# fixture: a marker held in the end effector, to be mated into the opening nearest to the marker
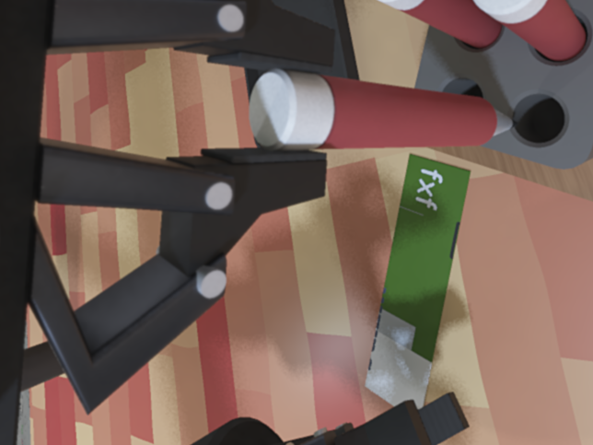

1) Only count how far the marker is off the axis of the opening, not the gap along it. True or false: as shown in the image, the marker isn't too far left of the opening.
False
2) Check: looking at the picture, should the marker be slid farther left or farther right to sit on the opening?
Farther right
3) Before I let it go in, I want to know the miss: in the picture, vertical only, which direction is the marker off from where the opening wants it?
Down
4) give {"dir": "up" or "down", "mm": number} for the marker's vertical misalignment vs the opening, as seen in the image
{"dir": "down", "mm": 2.2}
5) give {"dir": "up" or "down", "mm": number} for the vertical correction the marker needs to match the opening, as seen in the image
{"dir": "up", "mm": 2.2}
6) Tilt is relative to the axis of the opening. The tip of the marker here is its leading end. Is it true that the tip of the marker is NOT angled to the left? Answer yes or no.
yes
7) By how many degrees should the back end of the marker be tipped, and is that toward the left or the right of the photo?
11°, toward the right.
